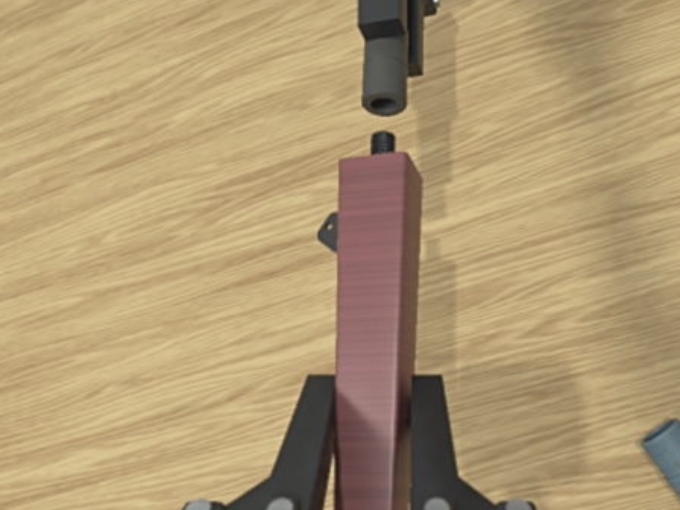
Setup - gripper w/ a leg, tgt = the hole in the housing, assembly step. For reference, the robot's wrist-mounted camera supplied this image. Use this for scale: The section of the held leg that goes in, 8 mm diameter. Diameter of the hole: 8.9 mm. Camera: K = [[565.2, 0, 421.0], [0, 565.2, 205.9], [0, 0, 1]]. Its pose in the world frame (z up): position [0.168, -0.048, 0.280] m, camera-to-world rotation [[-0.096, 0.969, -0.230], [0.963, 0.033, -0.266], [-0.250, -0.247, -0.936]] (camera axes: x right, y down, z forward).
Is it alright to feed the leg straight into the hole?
Yes. It's lined up and straight, so guide it straight in.

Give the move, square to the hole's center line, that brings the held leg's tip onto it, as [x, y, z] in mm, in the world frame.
[0.0, 0.0, 0.0]

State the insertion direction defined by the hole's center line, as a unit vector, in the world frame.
[-0.98, -0.13, -0.13]

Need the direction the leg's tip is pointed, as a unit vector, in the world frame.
[-0.98, -0.13, -0.13]

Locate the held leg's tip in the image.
(383, 136)

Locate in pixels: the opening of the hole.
(384, 105)

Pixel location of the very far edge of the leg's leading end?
(383, 142)

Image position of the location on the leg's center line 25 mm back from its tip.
(381, 211)

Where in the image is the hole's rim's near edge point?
(384, 97)

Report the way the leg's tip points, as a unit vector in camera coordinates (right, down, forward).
[0.00, -0.93, 0.38]

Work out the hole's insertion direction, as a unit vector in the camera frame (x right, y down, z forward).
[0.00, -0.93, 0.38]

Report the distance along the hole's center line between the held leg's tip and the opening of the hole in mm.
11.2 mm

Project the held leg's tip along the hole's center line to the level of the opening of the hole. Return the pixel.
(384, 105)

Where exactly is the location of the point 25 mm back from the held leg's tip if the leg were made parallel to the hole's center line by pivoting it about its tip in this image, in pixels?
(381, 211)
